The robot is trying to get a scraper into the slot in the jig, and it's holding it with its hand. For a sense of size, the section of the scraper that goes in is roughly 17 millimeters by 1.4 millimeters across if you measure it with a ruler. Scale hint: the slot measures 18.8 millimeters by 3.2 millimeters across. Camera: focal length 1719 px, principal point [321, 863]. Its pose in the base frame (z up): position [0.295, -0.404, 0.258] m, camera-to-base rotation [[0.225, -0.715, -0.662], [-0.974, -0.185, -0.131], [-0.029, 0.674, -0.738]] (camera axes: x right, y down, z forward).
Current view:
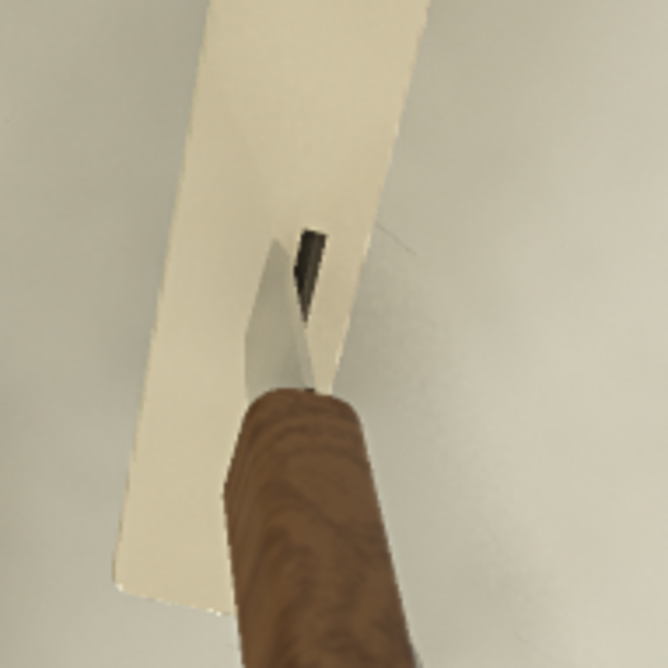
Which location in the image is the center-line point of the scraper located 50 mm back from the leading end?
[297, 501]
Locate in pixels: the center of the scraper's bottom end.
[261, 287]
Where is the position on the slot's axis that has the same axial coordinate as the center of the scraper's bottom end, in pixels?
[298, 304]
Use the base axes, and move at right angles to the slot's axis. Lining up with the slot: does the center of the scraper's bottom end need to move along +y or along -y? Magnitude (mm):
-y, 5 mm
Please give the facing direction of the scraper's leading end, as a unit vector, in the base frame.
[0.02, 0.14, -0.99]
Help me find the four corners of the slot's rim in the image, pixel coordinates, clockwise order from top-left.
[302, 228], [327, 234], [295, 367], [272, 362]
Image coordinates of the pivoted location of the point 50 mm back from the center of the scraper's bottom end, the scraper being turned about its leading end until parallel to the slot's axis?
[235, 483]
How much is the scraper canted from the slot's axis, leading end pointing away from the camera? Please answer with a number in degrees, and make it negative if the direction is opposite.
-2
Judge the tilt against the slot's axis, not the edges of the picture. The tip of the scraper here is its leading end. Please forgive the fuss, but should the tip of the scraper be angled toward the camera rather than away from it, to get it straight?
No
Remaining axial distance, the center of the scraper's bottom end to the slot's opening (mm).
1 mm
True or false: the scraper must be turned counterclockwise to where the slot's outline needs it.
True
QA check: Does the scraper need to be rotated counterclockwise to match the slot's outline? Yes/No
Yes
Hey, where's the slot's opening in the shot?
[299, 300]
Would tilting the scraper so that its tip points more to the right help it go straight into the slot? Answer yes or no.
yes
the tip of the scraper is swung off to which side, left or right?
left
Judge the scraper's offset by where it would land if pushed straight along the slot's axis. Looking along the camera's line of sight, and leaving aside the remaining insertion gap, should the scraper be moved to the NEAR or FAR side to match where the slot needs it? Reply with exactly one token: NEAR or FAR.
FAR
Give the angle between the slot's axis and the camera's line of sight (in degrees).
24°
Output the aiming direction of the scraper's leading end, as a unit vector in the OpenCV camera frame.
[-0.11, -0.70, 0.70]
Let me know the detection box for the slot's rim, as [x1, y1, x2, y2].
[272, 228, 327, 367]
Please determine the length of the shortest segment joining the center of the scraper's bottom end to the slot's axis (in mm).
5 mm
